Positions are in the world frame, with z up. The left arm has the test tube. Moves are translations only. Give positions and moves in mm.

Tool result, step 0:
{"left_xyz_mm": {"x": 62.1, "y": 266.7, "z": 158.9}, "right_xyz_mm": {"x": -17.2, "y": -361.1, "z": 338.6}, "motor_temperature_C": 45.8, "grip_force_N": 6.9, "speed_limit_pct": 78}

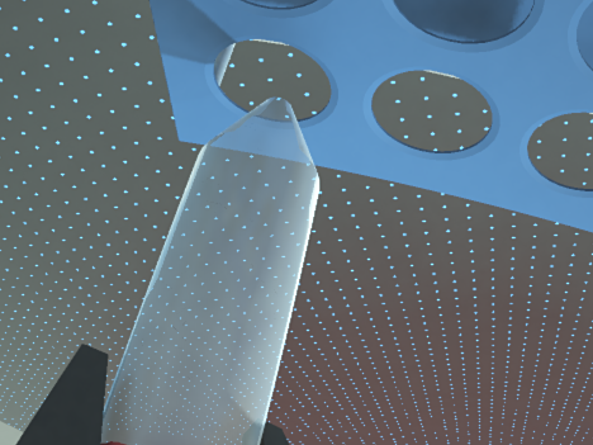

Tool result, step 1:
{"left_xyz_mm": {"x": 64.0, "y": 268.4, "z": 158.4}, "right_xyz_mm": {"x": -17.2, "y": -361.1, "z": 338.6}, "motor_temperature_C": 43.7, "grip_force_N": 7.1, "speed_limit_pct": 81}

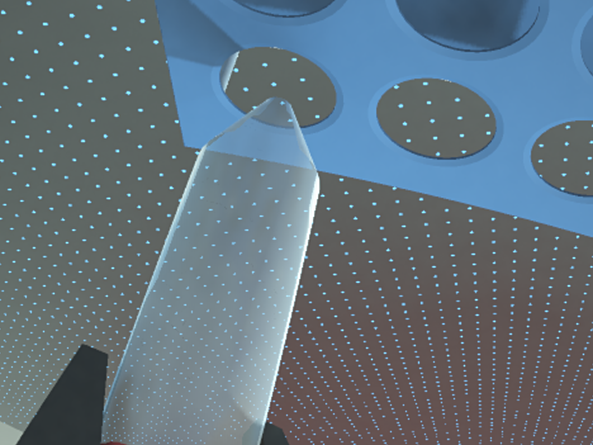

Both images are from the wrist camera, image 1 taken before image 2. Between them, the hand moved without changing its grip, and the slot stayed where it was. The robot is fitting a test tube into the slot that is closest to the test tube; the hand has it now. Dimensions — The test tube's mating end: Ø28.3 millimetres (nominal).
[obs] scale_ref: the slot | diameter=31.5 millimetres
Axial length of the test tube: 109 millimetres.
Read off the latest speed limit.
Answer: 81%
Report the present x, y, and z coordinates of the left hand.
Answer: {"x": 64.0, "y": 268.4, "z": 158.4}
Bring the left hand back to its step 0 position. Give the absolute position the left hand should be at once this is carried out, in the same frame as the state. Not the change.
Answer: {"x": 62.1, "y": 266.7, "z": 158.9}
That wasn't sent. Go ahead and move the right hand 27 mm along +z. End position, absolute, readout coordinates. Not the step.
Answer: {"x": -17.2, "y": -361.1, "z": 365.6}
